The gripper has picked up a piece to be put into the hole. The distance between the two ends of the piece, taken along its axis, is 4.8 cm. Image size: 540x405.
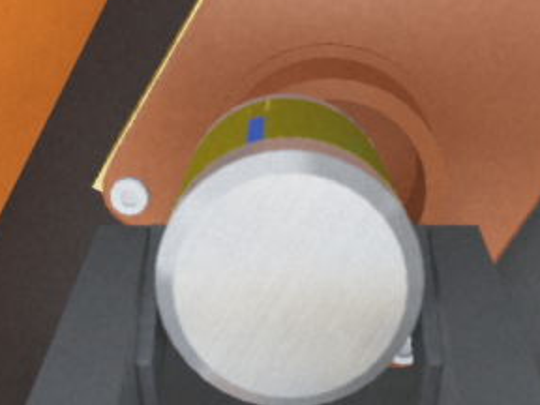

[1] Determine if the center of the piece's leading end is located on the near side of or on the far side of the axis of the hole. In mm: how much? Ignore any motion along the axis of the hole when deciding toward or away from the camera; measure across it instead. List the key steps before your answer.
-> Leading end at (285, 188), hole at (330, 192)
Gap along the axis ≈ 10.4 mm
Pushed straight in, it lands at (285, 166)
Its miss has a component of 28.6 px to the near side
Scale that way ≈ 6.28 px/mm
Offset = 28.6 / 6.28 = 4.6 mm
Answer: 4.6 mm to the near side
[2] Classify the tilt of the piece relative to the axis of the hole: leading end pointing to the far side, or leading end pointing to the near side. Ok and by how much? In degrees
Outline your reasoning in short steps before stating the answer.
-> If it were straight, the piece would be seen about 19° from end-on
It's seen about 12° from end-on
Its back end leans 19 - 12 = 7° to the near side, so its leading end points to the far side
Answer: 7° to the far side
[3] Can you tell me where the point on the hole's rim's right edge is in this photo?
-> (426, 187)
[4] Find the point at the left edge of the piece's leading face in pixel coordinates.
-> (202, 193)
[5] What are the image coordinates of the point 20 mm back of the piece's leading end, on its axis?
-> (287, 222)
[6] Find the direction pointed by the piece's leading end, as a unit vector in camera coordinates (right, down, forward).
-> [-0.01, -0.22, 0.98]
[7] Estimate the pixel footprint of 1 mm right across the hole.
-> 6.6
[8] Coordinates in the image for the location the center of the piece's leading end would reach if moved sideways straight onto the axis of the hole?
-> (332, 216)
